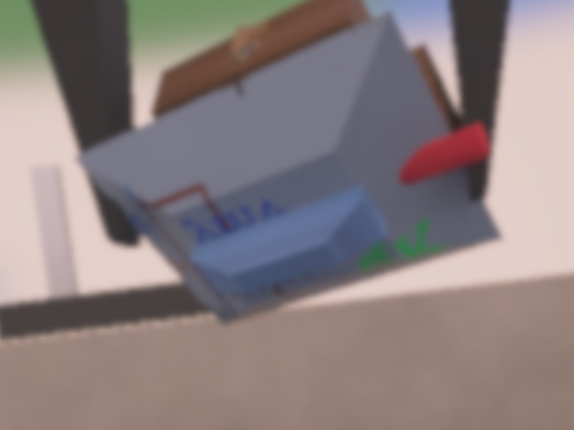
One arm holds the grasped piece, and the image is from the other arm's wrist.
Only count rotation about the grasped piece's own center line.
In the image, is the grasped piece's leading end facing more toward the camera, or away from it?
Toward
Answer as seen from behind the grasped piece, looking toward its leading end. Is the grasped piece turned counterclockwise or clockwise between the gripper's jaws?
Clockwise
